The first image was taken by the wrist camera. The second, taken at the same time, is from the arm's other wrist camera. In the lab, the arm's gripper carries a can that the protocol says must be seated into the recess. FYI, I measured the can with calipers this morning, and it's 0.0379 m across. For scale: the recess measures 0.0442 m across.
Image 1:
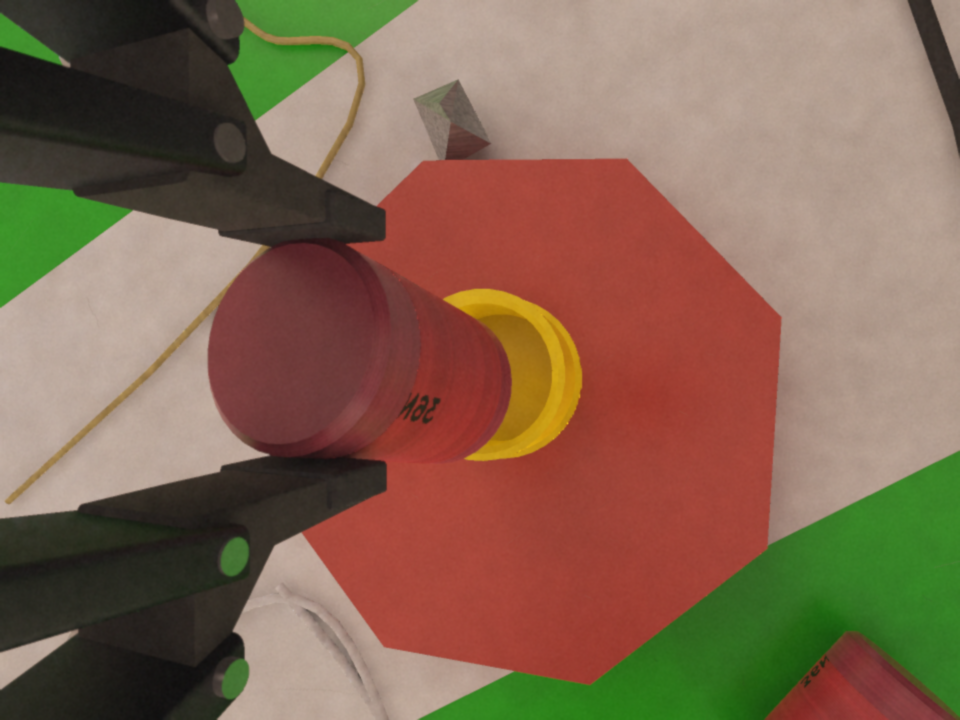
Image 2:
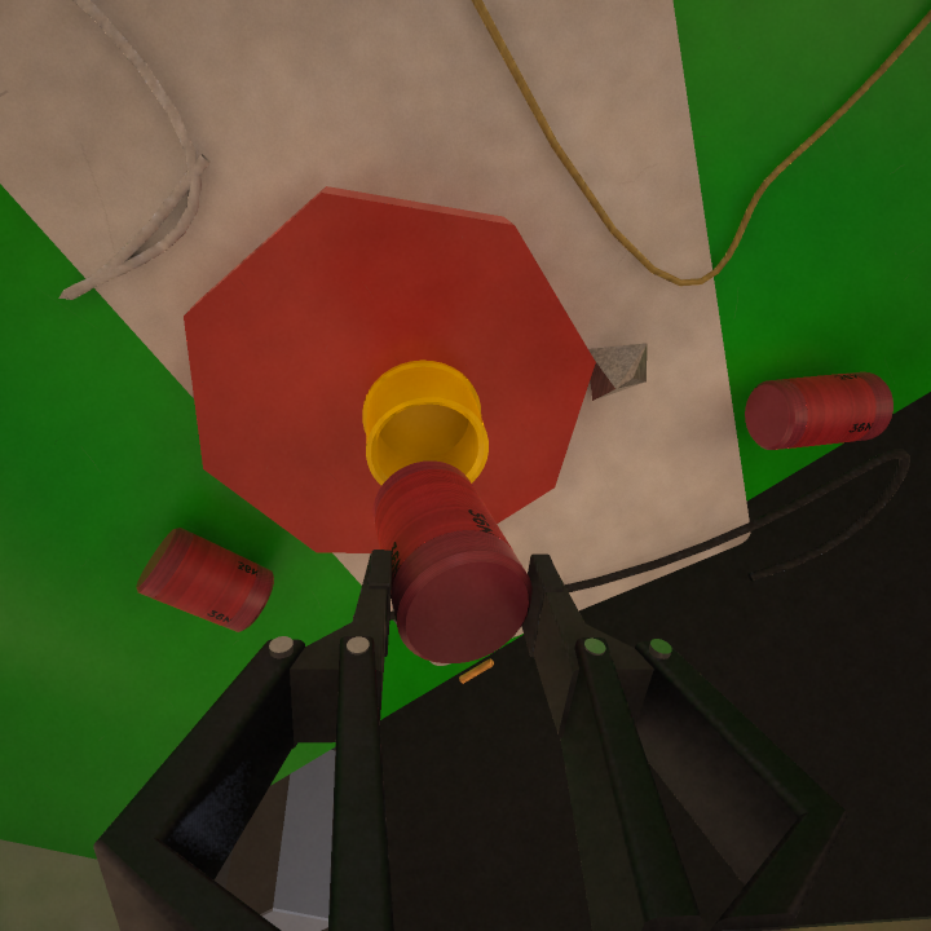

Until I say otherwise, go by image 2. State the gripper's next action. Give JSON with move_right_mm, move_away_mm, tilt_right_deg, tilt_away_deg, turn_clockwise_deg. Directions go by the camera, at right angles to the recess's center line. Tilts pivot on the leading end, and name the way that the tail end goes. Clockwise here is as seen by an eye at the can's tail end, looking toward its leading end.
{"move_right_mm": 4.5, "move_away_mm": 0.9, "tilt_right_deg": -8, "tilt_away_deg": 8, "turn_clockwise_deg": 0}
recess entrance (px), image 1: (479, 374)
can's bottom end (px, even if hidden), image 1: (443, 387)
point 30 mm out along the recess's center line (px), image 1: (450, 369)
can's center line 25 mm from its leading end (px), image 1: (392, 372)
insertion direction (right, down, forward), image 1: [0.23, 0.05, 0.97]
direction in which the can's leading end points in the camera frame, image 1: [0.38, 0.16, 0.91]
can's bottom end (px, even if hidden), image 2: (424, 505)
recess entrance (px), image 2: (428, 452)
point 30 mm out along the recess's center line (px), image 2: (435, 495)
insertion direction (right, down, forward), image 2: [-0.15, -0.56, 0.82]
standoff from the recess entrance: 36.1 mm
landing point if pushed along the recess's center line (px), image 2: (417, 452)
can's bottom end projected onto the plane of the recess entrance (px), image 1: (478, 389)
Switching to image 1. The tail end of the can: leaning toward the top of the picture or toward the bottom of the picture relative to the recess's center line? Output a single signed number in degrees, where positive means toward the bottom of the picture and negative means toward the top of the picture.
-6
